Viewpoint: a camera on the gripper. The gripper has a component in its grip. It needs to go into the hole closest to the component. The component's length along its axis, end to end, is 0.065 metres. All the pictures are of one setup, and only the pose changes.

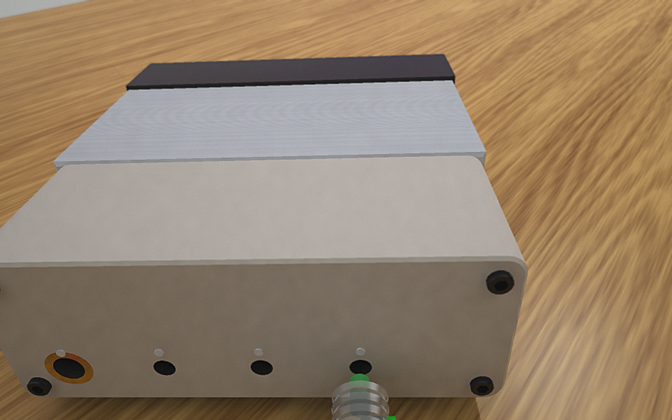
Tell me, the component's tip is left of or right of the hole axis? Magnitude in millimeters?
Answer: 0.3 mm left

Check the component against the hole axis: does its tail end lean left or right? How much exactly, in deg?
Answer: 1° right

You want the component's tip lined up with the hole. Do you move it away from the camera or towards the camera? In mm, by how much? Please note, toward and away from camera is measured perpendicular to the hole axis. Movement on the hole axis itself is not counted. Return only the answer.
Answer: 1.7 mm towards
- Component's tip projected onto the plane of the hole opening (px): [359, 372]
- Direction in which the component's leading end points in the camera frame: [0.02, -0.55, 0.84]

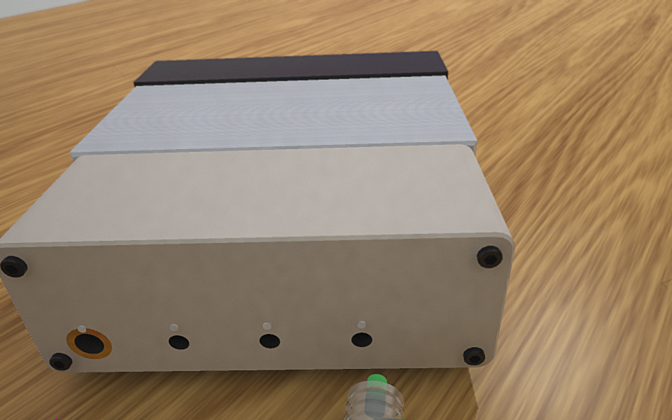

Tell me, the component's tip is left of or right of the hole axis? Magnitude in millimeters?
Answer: 3.1 mm right

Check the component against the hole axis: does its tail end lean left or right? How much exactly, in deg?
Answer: 7° left
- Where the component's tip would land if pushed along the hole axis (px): [374, 340]
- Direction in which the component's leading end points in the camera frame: [0.14, -0.55, 0.83]

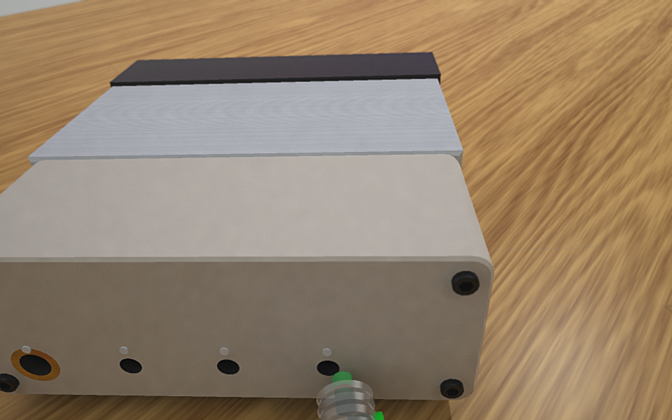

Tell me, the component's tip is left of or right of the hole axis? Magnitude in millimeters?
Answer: 3.1 mm right

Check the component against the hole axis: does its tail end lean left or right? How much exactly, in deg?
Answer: 9° right

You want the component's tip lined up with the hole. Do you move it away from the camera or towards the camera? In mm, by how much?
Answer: 1.6 mm towards
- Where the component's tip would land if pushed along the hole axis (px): [342, 373]
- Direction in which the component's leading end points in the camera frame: [-0.11, -0.60, 0.80]

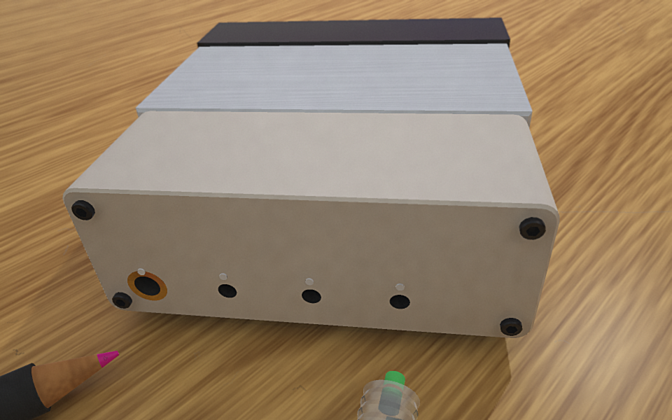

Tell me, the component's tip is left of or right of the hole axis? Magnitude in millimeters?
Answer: 0.0 mm

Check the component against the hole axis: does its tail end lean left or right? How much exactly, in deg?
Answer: 8° left

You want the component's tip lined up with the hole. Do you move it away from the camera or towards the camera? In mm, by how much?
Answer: 1.4 mm towards
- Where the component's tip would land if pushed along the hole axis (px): [399, 305]
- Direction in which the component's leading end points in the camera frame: [0.27, -0.63, 0.73]

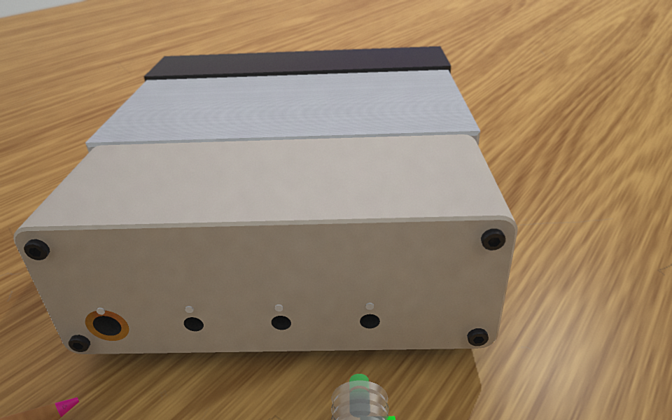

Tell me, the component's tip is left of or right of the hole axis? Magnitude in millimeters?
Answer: 3.0 mm left

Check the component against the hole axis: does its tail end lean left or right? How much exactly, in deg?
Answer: 0°

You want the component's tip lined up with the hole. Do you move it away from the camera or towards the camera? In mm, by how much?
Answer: 0.1 mm towards
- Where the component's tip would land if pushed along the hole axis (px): [357, 322]
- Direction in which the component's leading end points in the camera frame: [0.02, -0.55, 0.84]

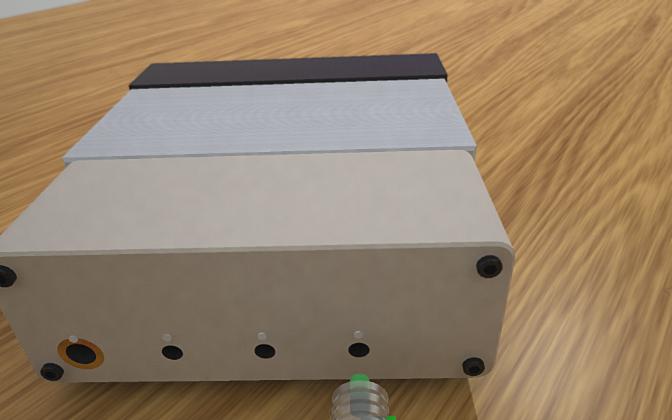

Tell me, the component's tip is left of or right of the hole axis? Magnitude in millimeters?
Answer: 0.0 mm

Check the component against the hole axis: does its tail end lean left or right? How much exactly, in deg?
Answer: 0°

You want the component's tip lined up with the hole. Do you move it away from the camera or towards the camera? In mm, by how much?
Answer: 0.0 mm
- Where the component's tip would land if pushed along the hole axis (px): [358, 350]
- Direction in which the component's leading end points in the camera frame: [0.02, -0.55, 0.84]

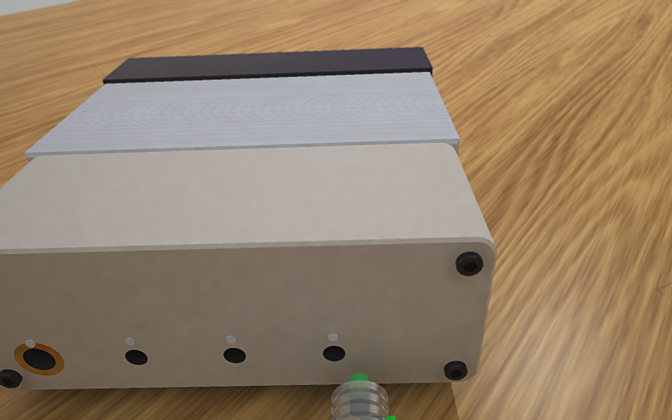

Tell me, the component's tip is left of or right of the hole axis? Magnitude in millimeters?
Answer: 5.5 mm right

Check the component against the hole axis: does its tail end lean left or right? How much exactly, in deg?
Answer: 0°

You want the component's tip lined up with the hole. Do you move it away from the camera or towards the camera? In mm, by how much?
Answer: 4.4 mm towards
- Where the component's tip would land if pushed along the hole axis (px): [358, 366]
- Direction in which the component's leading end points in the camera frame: [0.02, -0.56, 0.83]

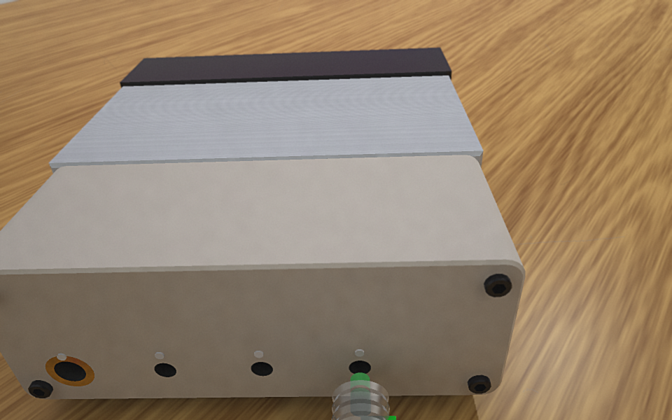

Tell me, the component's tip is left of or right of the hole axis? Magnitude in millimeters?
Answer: 0.0 mm

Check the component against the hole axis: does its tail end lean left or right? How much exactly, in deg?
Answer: 0°

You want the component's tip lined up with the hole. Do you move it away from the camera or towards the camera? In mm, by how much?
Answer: 0.0 mm
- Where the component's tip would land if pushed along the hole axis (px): [359, 367]
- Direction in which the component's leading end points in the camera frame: [0.02, -0.57, 0.82]
